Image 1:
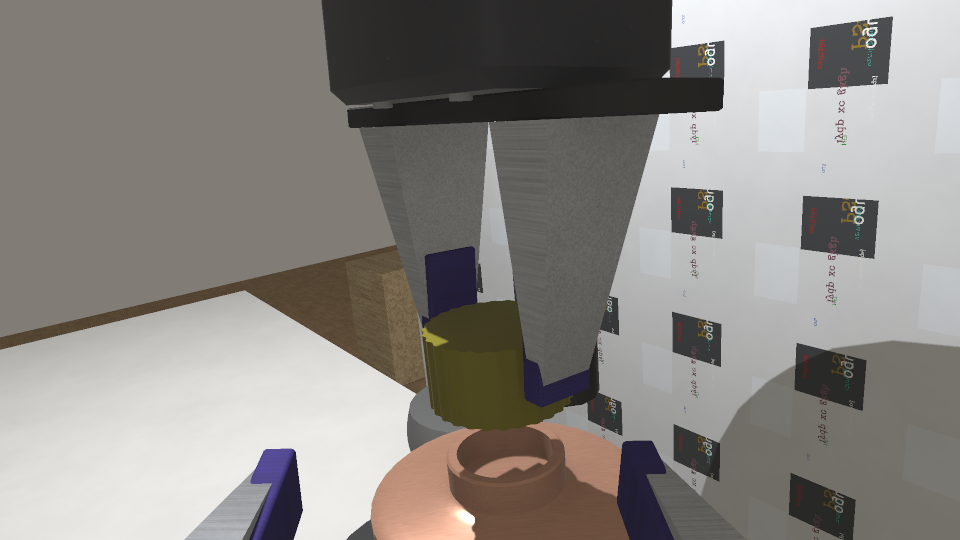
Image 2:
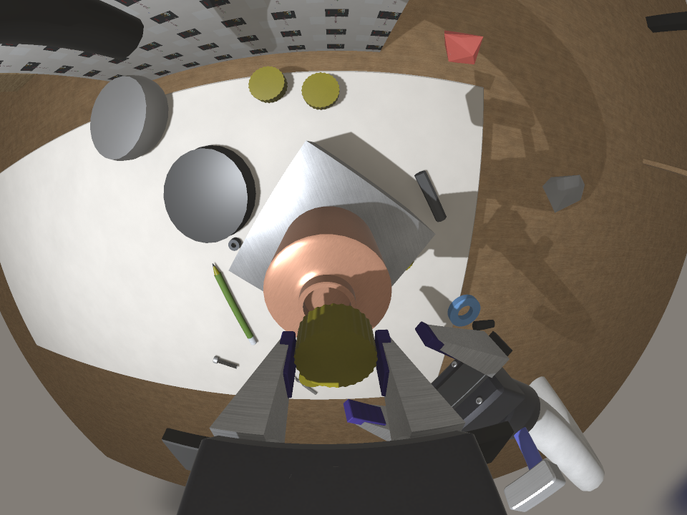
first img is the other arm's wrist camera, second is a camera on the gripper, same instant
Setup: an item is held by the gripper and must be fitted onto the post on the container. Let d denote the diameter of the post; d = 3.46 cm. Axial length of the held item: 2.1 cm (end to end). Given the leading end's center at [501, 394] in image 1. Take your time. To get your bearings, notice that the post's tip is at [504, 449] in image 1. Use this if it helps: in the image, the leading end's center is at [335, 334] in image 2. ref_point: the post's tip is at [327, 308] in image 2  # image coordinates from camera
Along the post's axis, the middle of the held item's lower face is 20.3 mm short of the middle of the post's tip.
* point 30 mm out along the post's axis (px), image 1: [496, 354]
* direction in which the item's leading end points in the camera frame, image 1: [0.09, 0.96, 0.26]
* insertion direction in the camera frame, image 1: [0.09, 0.96, 0.26]
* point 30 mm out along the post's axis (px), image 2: [326, 342]
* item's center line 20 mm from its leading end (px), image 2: [335, 360]
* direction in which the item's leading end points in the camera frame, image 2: [-0.04, -0.40, 0.92]
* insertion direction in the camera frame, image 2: [-0.04, -0.40, 0.92]
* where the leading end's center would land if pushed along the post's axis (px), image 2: [334, 312]
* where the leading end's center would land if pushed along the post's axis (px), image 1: [507, 459]
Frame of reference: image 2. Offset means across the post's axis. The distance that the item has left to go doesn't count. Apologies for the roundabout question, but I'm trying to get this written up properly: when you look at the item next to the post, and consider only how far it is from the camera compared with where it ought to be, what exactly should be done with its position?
Move it closer to the camera
